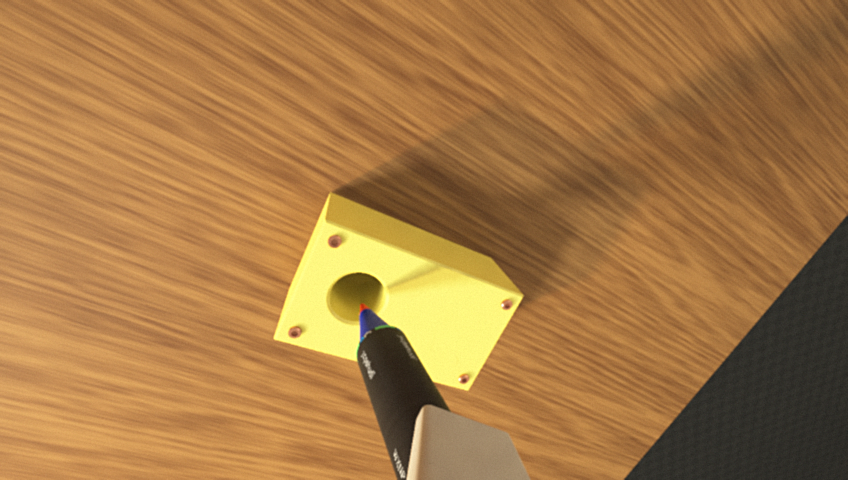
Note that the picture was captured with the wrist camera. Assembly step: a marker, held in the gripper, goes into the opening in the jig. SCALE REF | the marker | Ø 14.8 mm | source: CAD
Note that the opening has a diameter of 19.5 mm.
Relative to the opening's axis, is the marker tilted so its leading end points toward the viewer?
No
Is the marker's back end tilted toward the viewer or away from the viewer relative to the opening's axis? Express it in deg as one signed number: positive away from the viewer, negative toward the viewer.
-2
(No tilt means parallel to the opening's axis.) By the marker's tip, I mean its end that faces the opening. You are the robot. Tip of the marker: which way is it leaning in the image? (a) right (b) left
b
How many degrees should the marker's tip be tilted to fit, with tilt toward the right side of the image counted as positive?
10°
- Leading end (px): (362, 305)
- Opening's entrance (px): (358, 298)
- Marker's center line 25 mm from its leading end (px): (380, 345)
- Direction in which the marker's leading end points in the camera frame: [-0.38, -0.29, 0.88]
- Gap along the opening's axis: 4.0 mm
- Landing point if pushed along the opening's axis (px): (361, 299)
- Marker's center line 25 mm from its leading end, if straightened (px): (364, 350)
